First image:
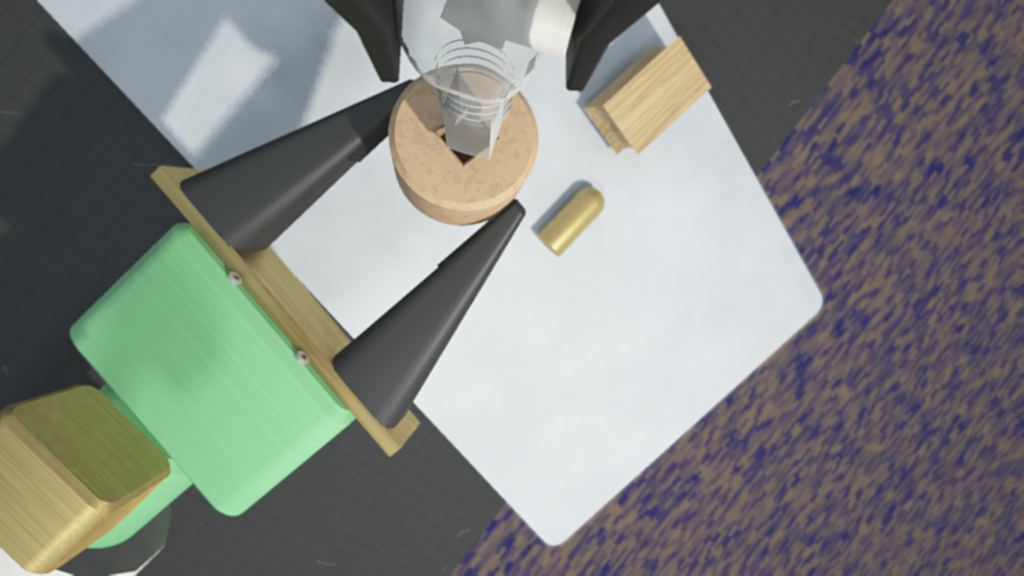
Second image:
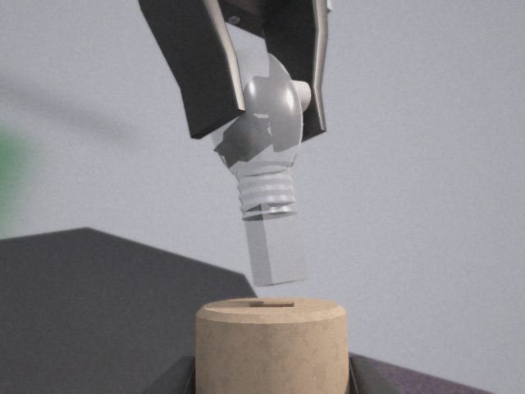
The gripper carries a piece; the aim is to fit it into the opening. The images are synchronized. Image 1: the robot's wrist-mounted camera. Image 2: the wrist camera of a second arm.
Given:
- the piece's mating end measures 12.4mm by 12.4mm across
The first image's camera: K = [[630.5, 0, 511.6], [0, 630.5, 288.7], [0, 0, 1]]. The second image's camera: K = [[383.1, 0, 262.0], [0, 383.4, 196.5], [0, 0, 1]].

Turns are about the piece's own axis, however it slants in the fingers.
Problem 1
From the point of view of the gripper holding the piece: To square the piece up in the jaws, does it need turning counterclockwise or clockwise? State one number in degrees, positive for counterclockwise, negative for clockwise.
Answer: +16
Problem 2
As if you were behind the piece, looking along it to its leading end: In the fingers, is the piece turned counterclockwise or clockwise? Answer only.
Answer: Clockwise
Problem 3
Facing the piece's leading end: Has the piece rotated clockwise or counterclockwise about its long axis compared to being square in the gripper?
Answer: Counterclockwise
